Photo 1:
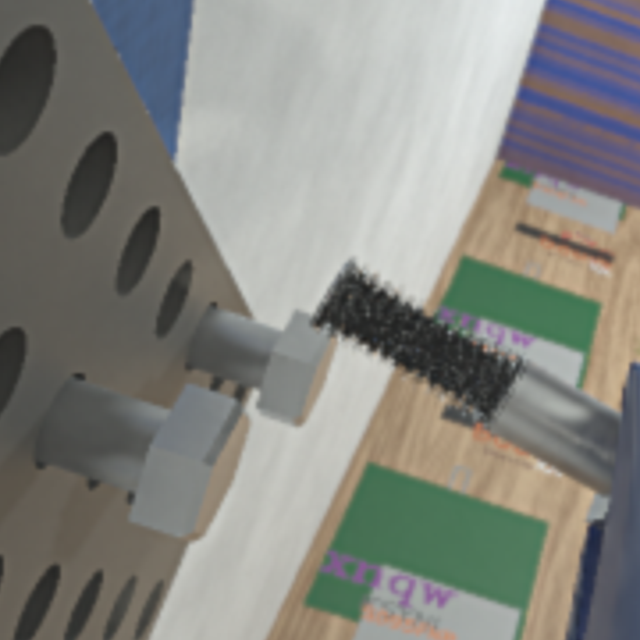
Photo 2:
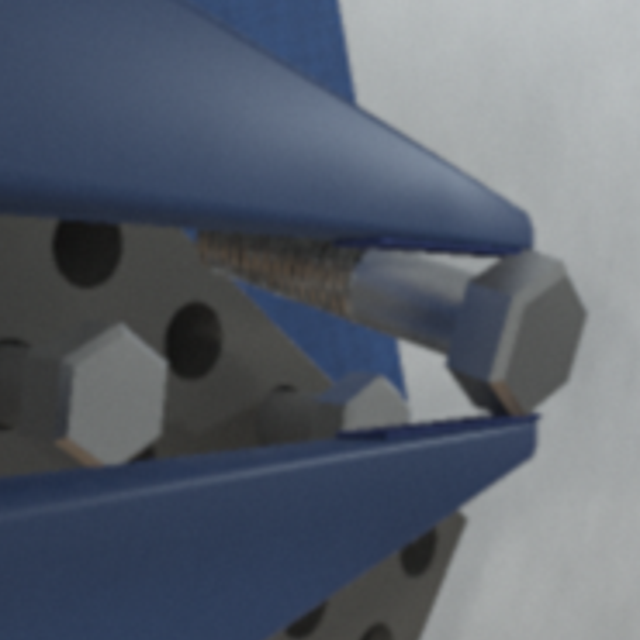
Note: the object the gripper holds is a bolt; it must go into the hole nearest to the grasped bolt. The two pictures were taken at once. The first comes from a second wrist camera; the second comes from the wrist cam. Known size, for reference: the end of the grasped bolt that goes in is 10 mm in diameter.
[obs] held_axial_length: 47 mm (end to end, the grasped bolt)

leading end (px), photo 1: [330, 291]
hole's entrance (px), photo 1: [138, 251]
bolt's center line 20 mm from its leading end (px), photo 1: [479, 378]
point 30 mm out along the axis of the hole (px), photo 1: [386, 336]
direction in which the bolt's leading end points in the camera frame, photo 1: [-0.85, -0.51, -0.11]
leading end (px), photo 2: [224, 231]
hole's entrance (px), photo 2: [88, 245]
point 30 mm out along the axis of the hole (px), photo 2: [272, 260]
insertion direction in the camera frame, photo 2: [-0.89, -0.09, 0.45]
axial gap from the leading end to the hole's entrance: 22.2 mm
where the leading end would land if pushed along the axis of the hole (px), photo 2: [91, 222]
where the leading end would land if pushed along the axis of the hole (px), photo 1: [145, 228]
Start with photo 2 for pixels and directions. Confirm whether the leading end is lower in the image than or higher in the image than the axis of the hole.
higher
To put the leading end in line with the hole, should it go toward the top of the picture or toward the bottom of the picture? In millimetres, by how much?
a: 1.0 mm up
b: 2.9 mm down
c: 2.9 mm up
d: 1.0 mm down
b
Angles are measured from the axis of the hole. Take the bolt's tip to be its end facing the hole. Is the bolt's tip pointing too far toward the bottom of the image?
No
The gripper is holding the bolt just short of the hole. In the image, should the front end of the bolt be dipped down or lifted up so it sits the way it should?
down
